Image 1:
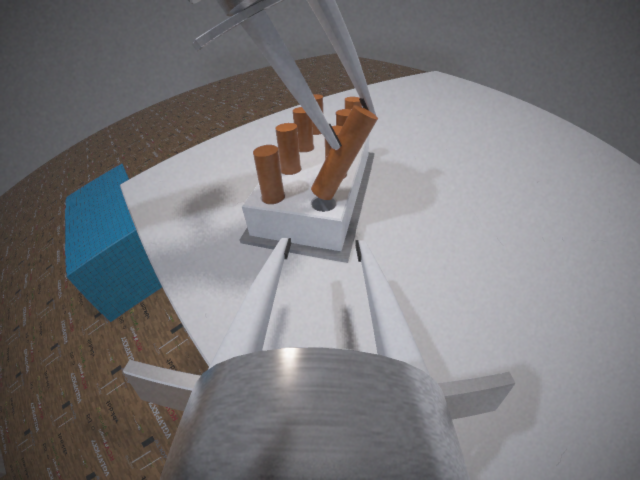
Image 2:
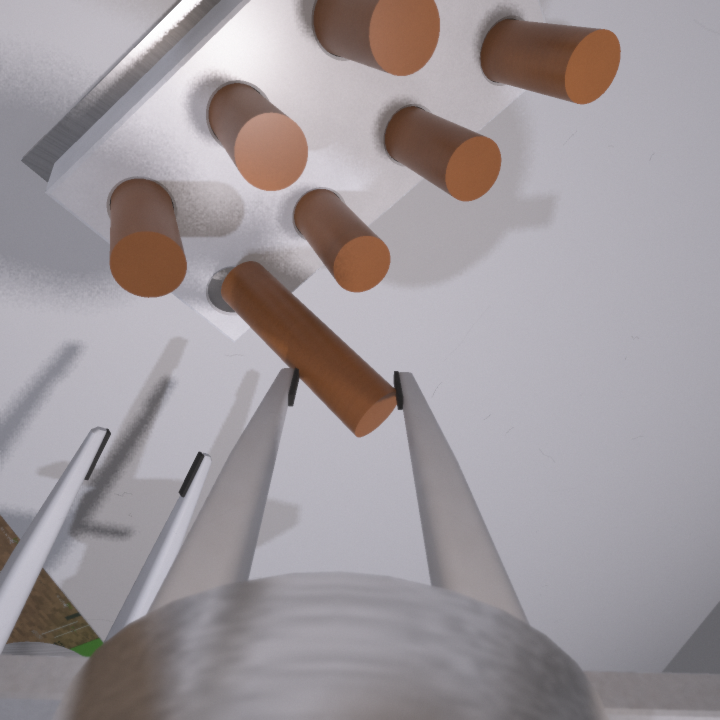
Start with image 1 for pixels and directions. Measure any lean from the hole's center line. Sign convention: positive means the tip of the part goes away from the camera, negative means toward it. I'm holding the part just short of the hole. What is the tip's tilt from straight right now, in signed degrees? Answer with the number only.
-2.6
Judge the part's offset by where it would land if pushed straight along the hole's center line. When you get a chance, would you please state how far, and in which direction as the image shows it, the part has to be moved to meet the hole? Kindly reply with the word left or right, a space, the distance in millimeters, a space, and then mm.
right 1.3 mm
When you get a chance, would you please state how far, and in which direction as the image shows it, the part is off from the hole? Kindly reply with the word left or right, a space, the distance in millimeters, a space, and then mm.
left 1.3 mm
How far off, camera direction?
7.0 mm too far from the camera.
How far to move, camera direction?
7.0 mm toward the camera.
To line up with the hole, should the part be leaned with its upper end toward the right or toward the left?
Its upper end should be leaned toward the left.
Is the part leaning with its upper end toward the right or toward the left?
Its upper end is leaning toward the right.
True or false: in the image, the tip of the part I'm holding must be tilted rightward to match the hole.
True
